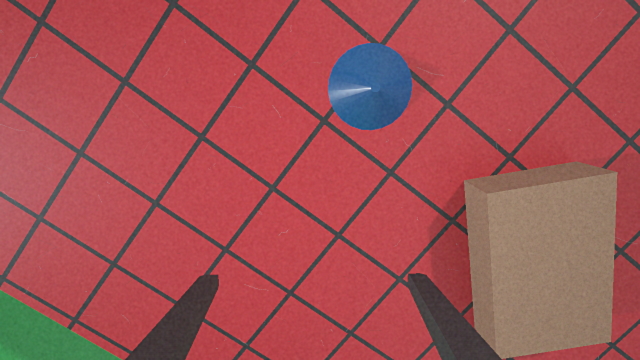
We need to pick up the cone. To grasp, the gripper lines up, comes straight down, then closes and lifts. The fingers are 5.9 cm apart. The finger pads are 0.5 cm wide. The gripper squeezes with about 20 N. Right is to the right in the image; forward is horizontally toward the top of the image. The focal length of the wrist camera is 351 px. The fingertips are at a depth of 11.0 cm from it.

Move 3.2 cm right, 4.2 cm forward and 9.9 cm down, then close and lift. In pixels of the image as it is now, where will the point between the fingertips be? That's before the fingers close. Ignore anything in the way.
(369, 119)

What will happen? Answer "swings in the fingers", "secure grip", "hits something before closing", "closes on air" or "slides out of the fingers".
closes on air

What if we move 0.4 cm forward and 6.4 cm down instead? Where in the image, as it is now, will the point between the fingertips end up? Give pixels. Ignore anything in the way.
(313, 204)

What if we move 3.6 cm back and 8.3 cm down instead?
(313, 261)
